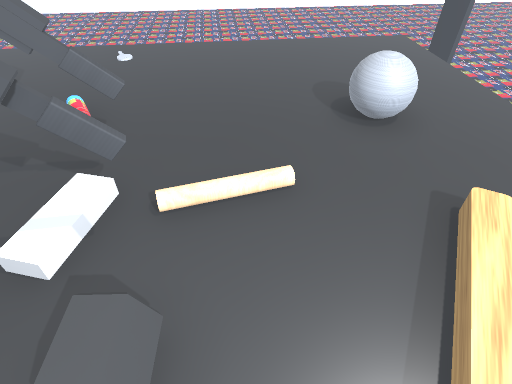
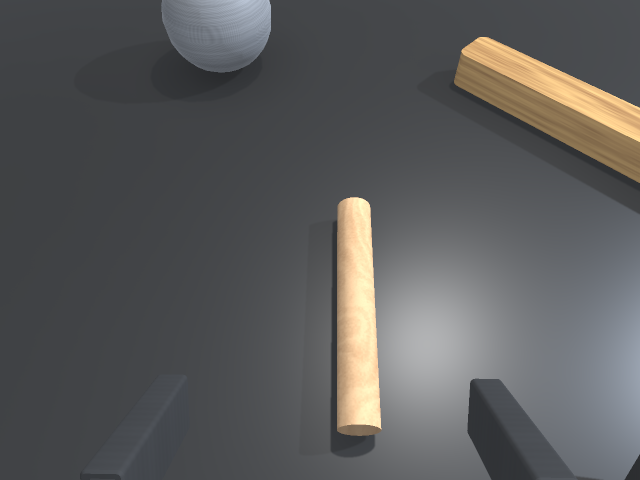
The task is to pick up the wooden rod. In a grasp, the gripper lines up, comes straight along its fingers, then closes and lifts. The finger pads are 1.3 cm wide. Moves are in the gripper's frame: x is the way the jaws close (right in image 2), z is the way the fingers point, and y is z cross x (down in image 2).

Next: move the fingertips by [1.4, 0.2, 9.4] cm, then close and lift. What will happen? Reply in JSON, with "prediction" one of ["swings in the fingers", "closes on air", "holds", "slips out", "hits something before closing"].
{"prediction": "holds"}

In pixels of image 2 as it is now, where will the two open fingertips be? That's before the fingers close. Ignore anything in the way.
[278, 305] and [441, 307]

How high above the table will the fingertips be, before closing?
1.4 cm
